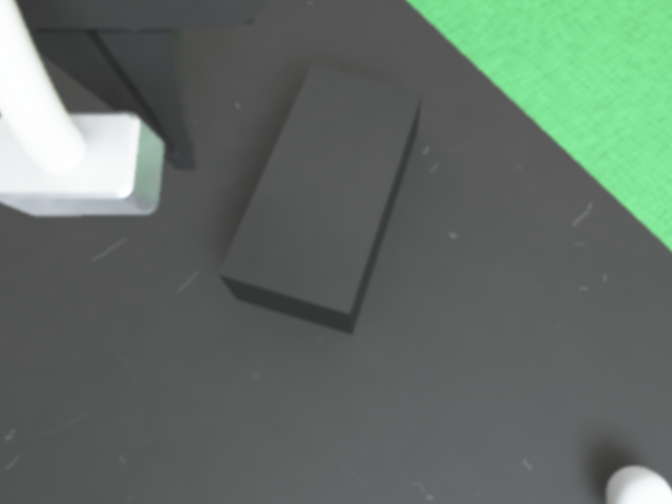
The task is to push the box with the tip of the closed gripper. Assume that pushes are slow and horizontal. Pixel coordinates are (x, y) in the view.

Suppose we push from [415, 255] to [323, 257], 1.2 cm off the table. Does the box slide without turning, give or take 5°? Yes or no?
No
